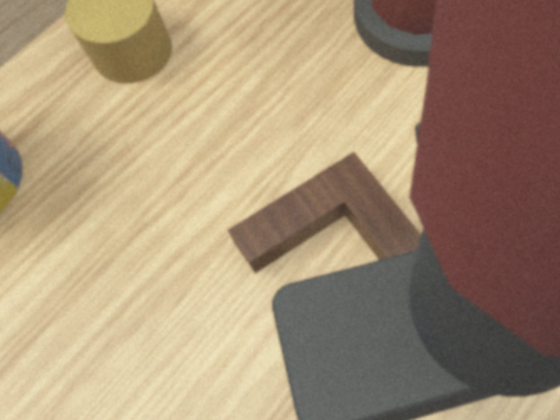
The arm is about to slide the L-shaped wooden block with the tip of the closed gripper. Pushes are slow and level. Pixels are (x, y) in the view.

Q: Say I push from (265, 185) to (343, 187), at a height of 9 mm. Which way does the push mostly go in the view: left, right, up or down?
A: right

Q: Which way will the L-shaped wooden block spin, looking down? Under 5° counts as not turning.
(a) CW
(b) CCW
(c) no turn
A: a
